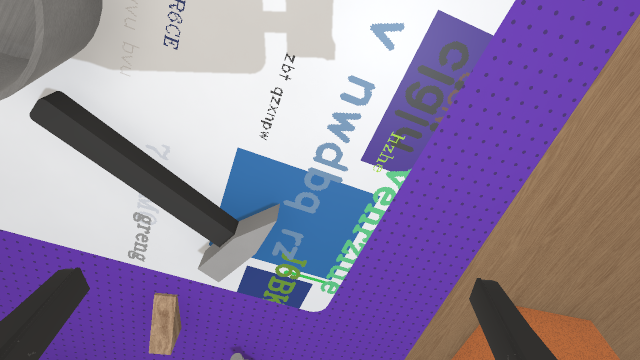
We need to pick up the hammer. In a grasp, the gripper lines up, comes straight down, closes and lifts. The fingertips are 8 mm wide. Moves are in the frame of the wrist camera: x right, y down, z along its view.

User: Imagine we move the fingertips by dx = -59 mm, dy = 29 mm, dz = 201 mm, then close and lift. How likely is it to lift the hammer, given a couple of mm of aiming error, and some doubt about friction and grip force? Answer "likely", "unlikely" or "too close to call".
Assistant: likely
